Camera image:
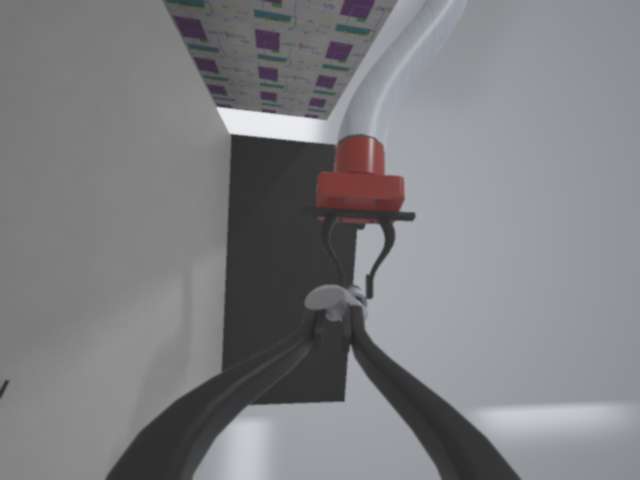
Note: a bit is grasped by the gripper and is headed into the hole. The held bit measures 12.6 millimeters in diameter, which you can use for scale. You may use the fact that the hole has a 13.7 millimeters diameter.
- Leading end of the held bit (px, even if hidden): [359, 313]
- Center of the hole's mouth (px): [356, 303]
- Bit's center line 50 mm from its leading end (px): [351, 310]
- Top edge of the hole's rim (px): [356, 296]
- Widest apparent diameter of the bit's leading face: 15 px
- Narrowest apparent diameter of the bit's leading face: 14 px
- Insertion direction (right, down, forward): [0.06, 0.02, 1.00]
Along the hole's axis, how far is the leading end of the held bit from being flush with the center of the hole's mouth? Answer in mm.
Can't tell exactly when looking along the axis: probably 47 to 75 mm. A look from the side would help.
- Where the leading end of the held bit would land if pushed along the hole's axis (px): [355, 300]
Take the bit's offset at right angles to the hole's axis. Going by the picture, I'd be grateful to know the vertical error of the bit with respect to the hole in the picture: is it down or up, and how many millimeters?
Up, 3.0 mm
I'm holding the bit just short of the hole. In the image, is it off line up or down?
up
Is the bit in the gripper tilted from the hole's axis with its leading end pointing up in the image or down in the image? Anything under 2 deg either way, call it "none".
Down
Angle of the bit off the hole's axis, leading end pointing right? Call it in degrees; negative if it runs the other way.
+8
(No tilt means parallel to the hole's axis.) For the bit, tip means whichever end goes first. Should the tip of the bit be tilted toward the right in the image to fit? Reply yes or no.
no
